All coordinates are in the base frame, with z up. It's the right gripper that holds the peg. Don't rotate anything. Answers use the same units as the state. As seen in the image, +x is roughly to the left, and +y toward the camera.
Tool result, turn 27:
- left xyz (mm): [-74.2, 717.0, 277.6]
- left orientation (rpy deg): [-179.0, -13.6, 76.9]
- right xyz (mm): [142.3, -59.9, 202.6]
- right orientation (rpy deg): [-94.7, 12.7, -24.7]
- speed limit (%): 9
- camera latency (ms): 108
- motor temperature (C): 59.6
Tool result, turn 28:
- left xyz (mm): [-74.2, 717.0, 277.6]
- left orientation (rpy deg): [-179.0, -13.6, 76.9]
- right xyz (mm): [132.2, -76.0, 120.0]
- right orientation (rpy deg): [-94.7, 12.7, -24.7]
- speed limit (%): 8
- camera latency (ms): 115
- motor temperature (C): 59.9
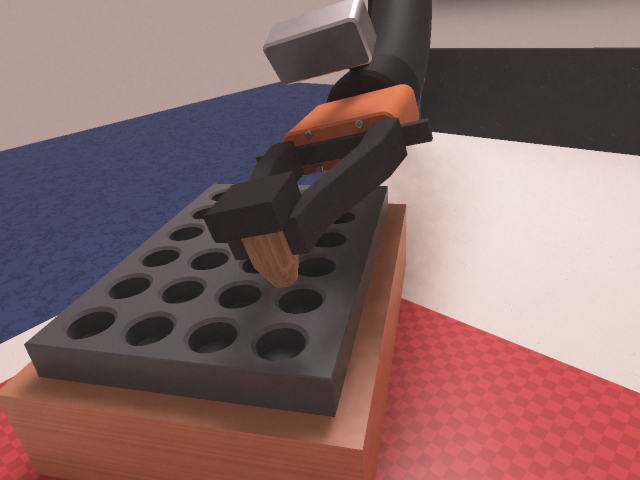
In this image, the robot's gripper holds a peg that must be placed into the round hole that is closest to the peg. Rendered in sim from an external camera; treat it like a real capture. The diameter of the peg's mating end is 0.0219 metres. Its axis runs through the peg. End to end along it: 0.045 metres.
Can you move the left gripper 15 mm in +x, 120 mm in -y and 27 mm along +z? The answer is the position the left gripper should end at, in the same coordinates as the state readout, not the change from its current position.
[-59.2, 597.0, 304.6]
